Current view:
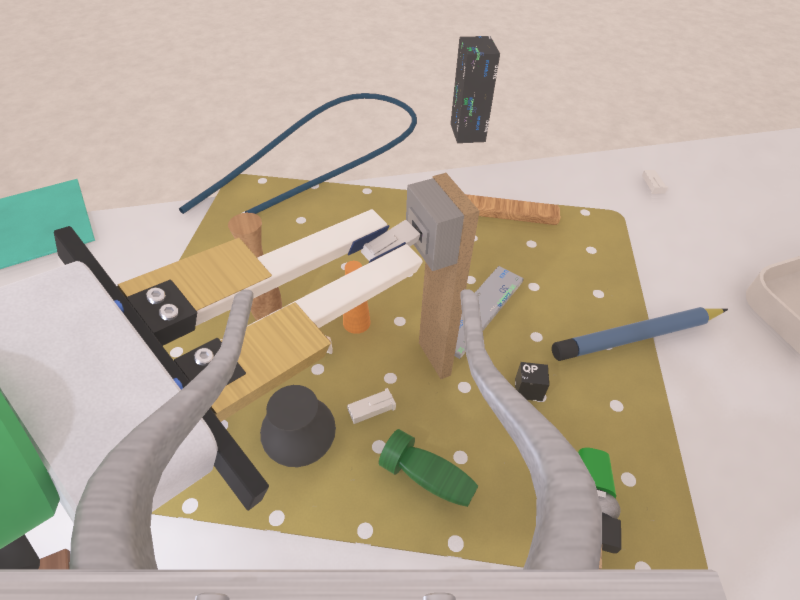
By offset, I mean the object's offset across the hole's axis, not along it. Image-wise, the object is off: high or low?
High

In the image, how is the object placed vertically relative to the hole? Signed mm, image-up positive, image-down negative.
+1.1 mm

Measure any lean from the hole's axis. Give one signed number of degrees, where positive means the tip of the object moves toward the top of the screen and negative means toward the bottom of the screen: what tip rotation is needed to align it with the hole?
-14

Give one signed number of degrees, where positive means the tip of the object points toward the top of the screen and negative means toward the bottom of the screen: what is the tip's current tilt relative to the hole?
14

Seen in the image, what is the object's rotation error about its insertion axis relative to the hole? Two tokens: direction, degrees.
clockwise 16

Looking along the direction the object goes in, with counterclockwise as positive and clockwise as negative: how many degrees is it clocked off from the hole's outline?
-16°

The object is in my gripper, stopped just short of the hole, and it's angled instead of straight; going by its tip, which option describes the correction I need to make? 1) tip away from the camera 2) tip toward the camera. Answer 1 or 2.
2
